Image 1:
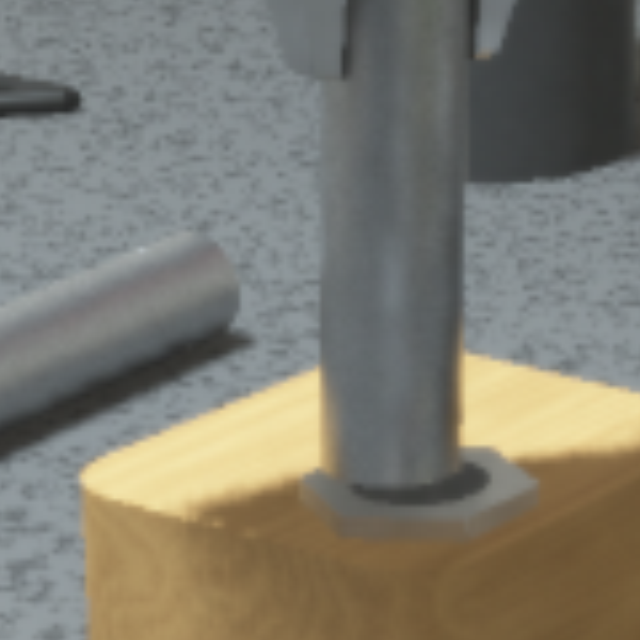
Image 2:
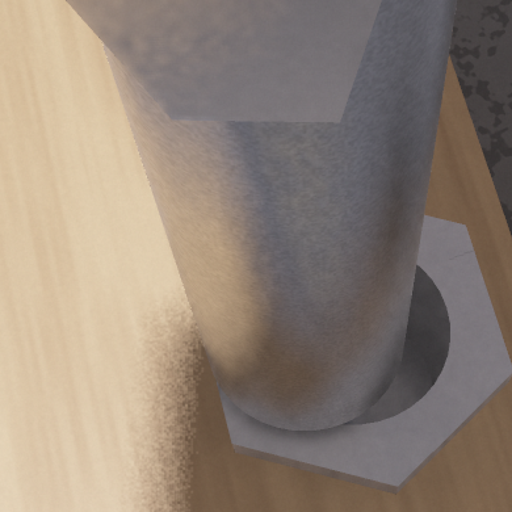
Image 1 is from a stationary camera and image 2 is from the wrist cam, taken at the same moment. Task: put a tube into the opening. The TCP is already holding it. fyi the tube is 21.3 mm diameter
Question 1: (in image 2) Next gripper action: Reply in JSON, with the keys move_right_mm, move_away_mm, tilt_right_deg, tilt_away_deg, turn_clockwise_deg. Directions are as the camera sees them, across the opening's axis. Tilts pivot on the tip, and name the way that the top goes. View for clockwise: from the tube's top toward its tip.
{"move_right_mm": 5.1, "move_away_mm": 1.2, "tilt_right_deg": 0, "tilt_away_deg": -2, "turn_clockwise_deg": 0}
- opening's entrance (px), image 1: [418, 480]
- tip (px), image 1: [391, 463]
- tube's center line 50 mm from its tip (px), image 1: [393, 139]
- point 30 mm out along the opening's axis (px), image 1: [415, 288]
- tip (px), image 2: [305, 336]
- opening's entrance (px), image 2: [352, 330]
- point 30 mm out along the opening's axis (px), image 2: [356, 192]
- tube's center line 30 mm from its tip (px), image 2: [292, 187]
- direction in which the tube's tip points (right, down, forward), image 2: [-0.02, 0.30, 0.95]
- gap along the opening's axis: 2 mm
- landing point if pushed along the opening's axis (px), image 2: [305, 342]
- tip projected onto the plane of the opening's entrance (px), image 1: [391, 473]
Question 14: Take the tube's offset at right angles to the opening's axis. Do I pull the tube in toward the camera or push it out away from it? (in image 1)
Pull it in toward the camera, 3 mm.
